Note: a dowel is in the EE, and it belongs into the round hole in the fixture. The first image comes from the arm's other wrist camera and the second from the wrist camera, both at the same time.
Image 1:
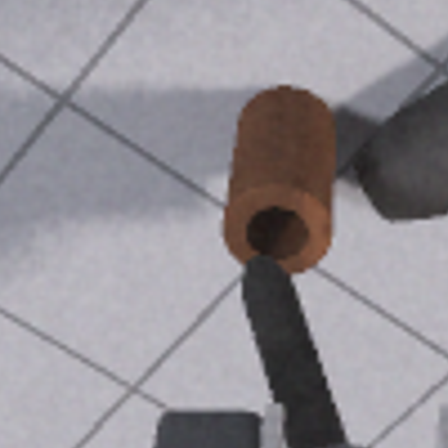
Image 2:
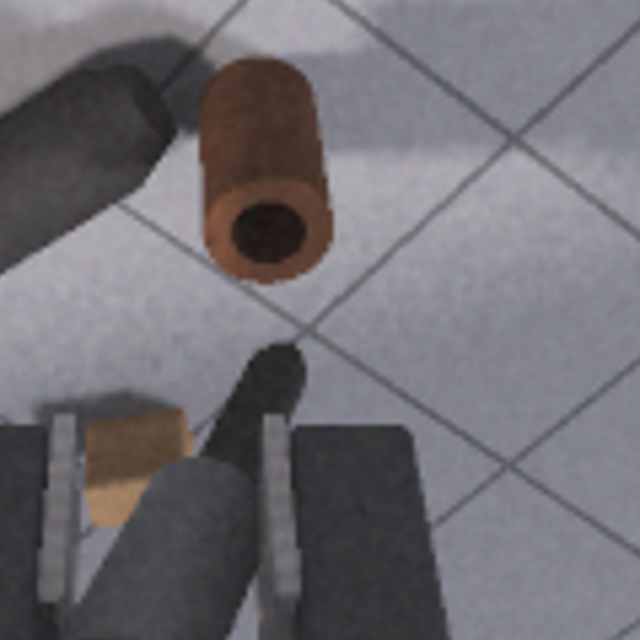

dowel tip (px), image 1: (259, 266)
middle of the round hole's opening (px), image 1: (277, 233)
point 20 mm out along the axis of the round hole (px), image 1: (268, 324)
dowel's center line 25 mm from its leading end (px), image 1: (311, 424)
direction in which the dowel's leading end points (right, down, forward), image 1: [-0.28, -0.68, 0.67]
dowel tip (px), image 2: (285, 357)
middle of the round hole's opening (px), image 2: (268, 232)
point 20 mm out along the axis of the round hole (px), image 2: (278, 342)
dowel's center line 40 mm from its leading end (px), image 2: (183, 561)
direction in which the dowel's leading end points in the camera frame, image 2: [0.28, -0.35, 0.89]
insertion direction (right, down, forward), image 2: [0.00, -0.55, 0.84]
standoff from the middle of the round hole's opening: 15.5 mm
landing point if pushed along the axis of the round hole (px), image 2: (277, 272)
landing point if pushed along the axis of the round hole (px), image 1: (267, 198)
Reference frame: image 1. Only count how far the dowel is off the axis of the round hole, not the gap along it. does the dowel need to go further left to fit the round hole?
no
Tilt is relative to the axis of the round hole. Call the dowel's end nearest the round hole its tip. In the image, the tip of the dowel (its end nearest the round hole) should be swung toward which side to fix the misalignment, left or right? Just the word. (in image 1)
right
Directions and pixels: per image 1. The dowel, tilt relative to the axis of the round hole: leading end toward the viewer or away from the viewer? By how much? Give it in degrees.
toward, 10 deg
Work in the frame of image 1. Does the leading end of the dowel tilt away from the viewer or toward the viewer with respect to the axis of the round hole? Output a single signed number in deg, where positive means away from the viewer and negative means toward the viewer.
-10
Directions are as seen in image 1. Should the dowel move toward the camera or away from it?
away
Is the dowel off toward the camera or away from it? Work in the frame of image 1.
toward
